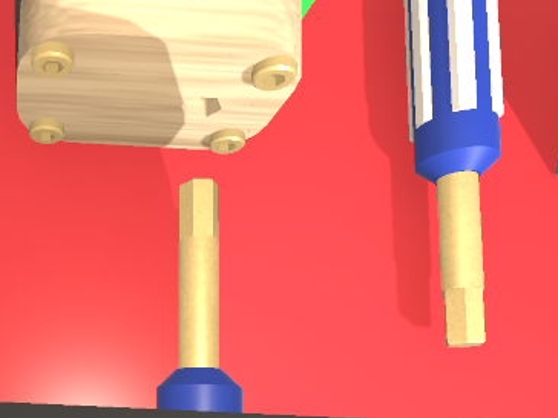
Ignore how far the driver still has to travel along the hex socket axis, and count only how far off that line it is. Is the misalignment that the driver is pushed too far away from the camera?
No
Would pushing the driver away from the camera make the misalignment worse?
No
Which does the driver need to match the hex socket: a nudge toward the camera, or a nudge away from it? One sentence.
It needs a nudge away from the camera.
